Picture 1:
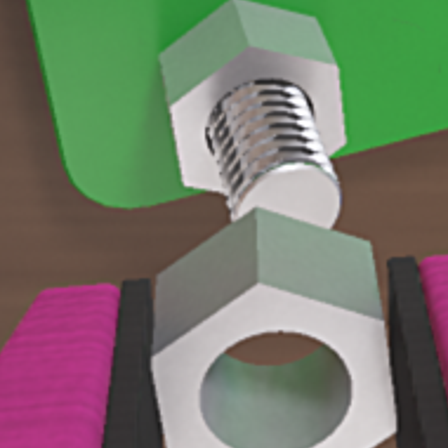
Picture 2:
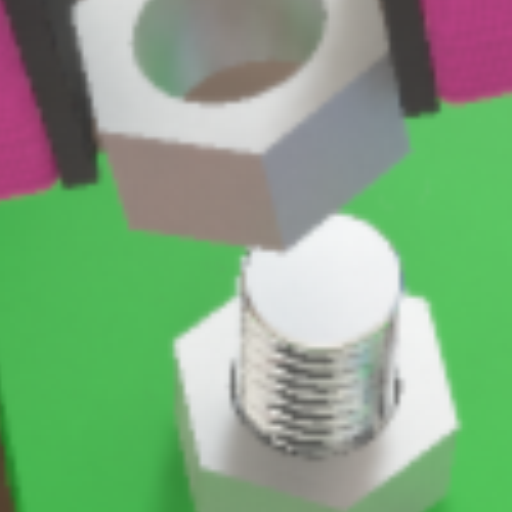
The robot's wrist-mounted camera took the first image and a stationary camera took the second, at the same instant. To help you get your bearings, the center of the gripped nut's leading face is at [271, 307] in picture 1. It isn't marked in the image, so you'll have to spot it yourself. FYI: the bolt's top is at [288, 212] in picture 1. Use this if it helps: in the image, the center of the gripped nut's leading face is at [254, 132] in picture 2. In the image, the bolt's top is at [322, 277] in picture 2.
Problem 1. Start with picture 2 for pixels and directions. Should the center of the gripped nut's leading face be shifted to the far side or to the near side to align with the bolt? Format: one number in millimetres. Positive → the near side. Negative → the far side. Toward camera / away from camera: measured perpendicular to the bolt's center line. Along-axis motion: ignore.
1.9

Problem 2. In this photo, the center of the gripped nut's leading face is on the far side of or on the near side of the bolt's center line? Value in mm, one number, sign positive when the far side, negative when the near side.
1.9
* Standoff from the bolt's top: 14.1 mm
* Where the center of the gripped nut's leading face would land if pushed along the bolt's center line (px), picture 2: [250, 252]
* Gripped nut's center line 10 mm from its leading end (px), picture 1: [276, 393]

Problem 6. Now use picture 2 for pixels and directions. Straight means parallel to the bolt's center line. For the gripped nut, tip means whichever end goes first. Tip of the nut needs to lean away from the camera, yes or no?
Yes
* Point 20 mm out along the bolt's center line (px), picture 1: [340, 370]

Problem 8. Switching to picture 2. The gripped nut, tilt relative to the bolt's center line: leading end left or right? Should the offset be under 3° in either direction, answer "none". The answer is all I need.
Right

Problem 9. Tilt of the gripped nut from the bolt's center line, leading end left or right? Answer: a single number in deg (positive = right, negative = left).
11
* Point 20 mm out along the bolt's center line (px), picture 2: [335, 104]
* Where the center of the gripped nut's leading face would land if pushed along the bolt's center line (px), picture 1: [241, 200]

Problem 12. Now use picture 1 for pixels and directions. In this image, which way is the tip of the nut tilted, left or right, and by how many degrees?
Right, 9 degrees

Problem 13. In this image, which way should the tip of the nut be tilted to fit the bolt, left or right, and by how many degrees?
Left, 9 degrees

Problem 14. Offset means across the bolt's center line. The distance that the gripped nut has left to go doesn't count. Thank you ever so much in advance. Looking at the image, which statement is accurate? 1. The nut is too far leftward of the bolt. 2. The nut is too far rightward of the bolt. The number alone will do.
1

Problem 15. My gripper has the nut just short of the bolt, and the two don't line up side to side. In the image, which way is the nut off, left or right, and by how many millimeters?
Left, 4.2 mm
